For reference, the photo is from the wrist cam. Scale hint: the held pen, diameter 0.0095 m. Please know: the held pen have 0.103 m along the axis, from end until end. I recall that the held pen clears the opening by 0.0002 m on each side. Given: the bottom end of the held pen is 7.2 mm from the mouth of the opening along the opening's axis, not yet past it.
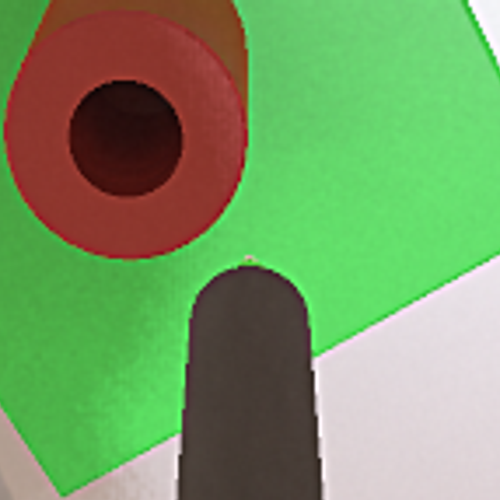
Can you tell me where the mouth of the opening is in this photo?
(125, 139)
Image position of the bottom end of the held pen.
(249, 261)
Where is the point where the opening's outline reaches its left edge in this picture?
(68, 139)
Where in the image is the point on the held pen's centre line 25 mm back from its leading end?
(249, 355)
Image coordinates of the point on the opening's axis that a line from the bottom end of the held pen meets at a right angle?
(121, 159)
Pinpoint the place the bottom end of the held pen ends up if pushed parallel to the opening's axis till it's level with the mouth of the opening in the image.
(249, 237)
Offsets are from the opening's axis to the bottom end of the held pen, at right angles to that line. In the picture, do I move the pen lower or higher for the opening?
Move it higher in the picture.
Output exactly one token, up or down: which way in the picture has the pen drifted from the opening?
down
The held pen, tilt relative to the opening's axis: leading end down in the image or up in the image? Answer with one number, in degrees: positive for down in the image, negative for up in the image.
0
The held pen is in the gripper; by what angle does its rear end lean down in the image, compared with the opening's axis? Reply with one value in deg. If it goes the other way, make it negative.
0
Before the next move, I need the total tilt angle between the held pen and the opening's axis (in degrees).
0
